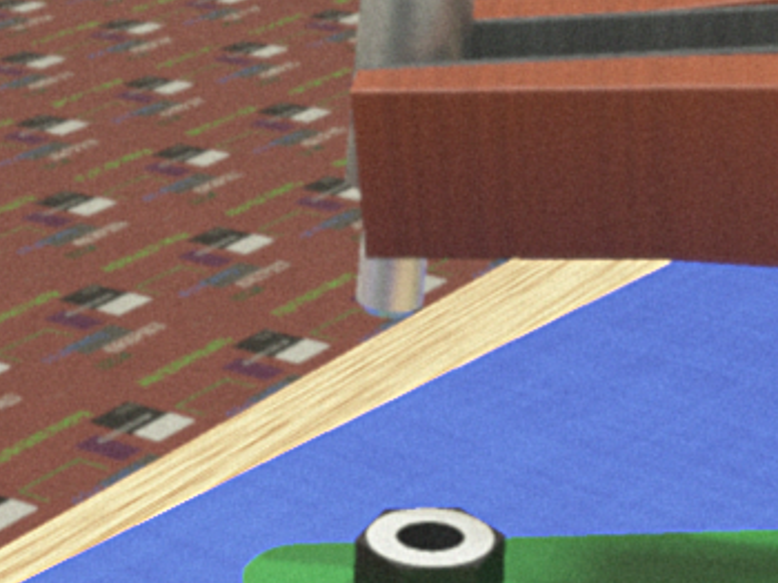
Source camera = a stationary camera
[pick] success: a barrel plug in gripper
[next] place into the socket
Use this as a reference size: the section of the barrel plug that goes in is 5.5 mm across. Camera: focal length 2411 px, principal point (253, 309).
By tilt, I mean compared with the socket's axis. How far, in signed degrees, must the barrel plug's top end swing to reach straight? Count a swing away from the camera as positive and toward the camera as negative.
-2°
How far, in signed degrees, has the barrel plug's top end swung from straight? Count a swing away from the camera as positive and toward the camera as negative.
+2°
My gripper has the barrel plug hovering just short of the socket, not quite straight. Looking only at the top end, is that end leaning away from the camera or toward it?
Away from the camera.
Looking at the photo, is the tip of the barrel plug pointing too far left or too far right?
It's pointing too far left.
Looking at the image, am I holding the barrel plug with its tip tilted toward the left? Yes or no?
Yes
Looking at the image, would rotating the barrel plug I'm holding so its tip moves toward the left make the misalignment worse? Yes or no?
Yes
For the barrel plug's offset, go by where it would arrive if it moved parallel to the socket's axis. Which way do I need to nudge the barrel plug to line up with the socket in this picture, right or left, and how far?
Right, 3.9 mm
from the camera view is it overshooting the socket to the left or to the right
to the left
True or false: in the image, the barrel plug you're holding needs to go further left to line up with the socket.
False
